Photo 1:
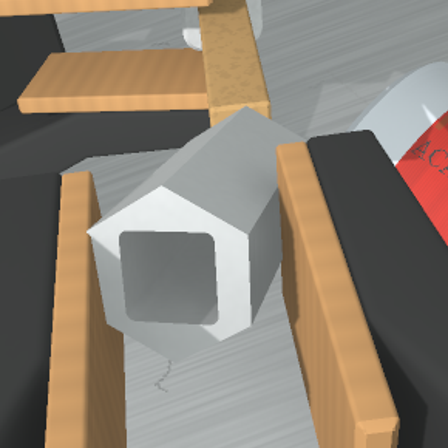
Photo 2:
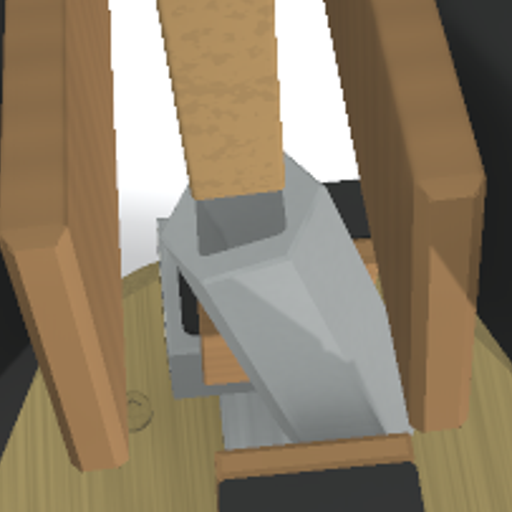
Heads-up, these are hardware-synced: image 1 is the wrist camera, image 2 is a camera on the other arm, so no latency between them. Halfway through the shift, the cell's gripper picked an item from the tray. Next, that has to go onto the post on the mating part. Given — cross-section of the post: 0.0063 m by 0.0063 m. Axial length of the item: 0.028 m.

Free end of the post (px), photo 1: x=242, y=133
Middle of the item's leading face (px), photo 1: x=248, y=172
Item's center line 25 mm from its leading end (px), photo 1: x=180, y=262
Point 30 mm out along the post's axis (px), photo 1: x=273, y=314
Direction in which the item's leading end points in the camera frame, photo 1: [0.26, -0.41, 0.87]
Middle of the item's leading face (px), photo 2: x=239, y=209
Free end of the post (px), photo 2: x=234, y=156
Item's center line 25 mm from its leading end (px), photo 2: x=343, y=393
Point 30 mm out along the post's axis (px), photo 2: x=254, y=325
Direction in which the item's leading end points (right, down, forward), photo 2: [-0.37, -0.68, -0.63]
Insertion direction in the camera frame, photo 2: [-0.09, -0.54, -0.84]
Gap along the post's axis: 8.0 mm
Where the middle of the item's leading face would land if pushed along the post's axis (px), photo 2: x=232, y=156
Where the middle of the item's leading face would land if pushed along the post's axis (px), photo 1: x=242, y=134
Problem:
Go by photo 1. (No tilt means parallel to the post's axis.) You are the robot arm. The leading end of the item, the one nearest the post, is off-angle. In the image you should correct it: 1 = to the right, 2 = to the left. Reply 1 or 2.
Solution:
2
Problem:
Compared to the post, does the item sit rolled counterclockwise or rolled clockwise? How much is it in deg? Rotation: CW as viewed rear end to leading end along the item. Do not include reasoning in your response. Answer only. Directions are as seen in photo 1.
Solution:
Clockwise, 1°
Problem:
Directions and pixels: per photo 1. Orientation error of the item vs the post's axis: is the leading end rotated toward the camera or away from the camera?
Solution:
Away
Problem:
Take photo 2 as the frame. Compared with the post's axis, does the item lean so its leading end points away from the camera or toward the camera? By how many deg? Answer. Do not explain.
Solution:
Away, 16°
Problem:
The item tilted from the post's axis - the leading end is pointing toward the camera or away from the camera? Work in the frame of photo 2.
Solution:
Away
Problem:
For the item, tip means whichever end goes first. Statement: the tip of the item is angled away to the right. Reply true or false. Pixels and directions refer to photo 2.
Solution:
false
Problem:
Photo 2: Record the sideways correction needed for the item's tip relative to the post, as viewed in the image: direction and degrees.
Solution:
Right, 16°
